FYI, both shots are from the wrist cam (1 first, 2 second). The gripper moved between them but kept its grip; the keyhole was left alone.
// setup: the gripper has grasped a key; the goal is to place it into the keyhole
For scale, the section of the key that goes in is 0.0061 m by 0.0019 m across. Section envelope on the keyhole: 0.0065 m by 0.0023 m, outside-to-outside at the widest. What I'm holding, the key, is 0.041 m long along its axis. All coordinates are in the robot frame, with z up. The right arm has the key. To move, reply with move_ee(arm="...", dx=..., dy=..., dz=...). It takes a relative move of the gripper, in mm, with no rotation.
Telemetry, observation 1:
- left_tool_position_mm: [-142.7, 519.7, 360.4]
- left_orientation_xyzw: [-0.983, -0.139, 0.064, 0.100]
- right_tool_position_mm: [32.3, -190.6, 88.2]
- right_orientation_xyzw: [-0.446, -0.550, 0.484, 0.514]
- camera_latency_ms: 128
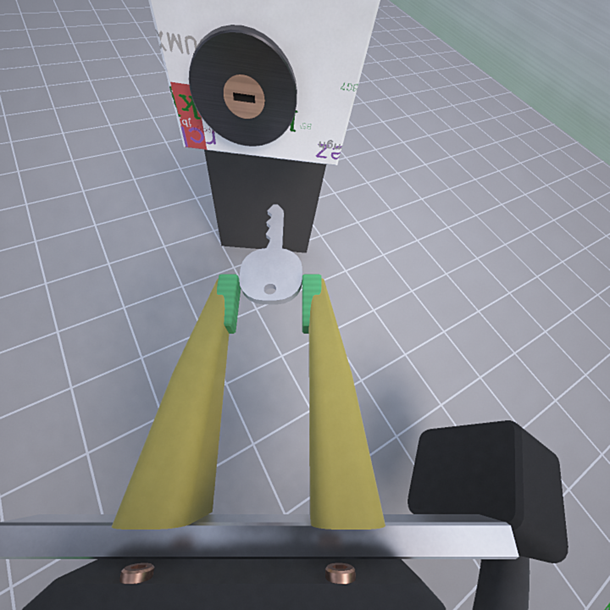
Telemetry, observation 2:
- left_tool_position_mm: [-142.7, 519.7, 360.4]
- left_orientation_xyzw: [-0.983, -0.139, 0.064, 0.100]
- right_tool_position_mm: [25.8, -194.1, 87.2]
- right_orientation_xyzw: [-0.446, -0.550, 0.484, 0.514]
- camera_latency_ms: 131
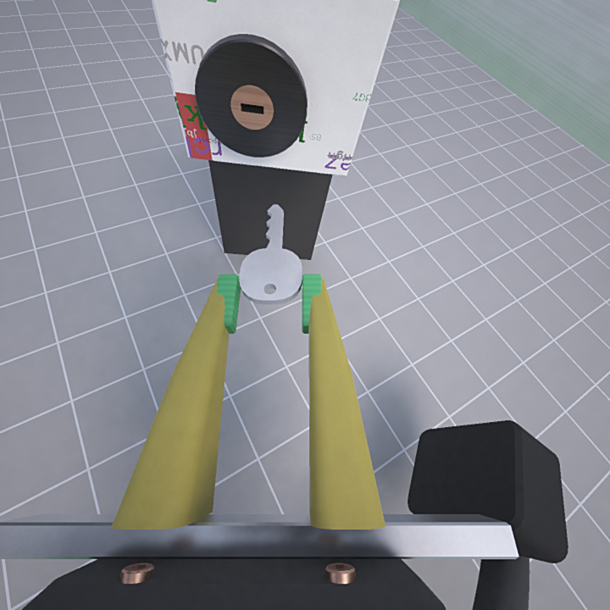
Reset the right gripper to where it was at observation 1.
move_ee(arm="right", dx=6.5, dy=3.5, dz=1.0)
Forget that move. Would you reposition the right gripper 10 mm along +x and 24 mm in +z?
move_ee(arm="right", dx=10.0, dy=0.0, dz=24.0)
